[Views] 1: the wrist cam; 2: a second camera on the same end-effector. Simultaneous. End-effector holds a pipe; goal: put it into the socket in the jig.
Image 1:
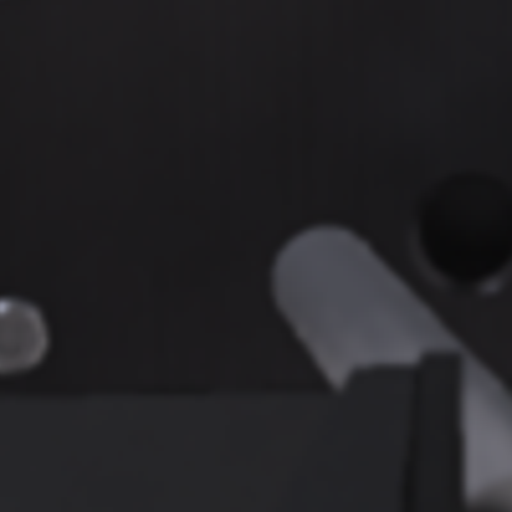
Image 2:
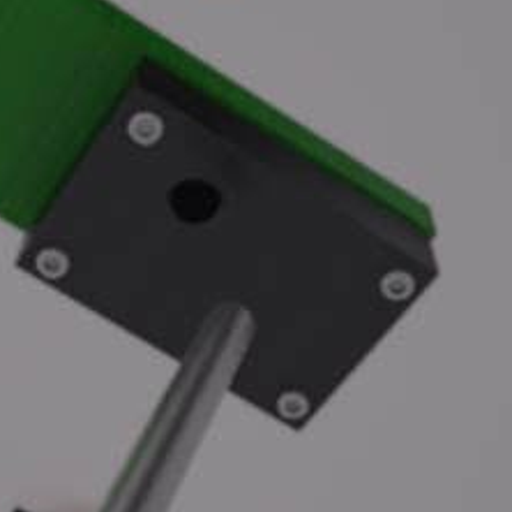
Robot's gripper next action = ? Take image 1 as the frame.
Swing the pipe's back end 13° left, pivoting on its tip. Shift the pipe 10 mm right and 2 mm down in the image. Then guide it straight in.
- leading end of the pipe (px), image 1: (324, 279)
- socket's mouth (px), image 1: (469, 233)
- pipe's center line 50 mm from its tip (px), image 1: (451, 433)
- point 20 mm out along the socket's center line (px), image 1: (460, 281)
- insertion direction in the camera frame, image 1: [-0.04, -0.02, 1.00]
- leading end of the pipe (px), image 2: (230, 324)
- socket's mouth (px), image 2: (194, 204)
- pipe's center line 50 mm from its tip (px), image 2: (147, 483)
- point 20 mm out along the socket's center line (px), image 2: (190, 257)
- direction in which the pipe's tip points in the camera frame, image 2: [0.30, -0.36, 0.88]
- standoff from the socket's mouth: 29 mm
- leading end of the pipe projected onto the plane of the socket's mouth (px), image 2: (233, 241)
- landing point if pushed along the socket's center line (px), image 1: (354, 210)
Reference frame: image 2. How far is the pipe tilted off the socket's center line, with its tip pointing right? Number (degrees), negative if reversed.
+12
